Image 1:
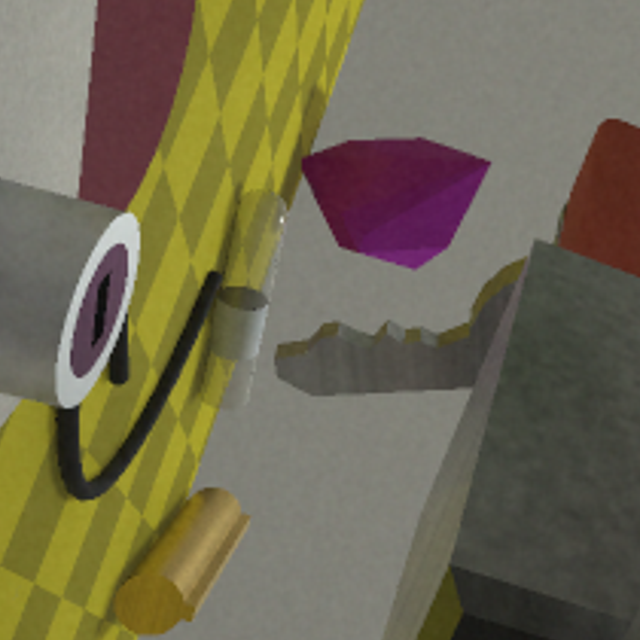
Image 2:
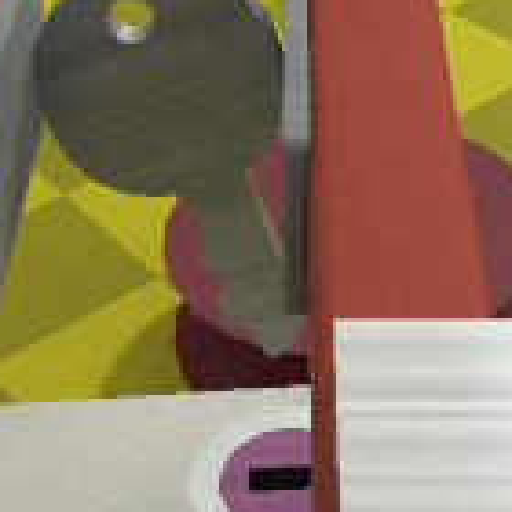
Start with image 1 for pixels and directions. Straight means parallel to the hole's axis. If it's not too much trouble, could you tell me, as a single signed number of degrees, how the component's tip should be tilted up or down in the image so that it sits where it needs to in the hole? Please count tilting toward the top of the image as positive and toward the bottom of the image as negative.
+17°
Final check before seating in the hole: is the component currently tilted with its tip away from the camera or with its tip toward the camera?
It is tilted with its tip 4° away from the camera.
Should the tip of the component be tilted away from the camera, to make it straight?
No
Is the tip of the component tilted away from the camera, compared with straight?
Yes
